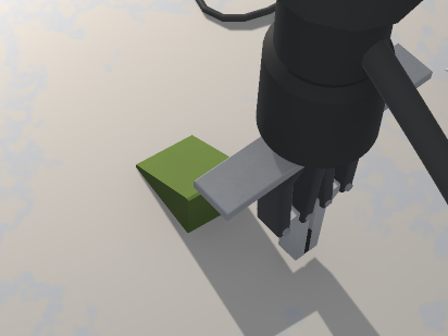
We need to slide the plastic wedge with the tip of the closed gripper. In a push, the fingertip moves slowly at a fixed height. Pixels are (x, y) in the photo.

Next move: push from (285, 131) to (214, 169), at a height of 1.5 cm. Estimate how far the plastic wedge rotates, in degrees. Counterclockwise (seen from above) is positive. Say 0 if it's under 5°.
0
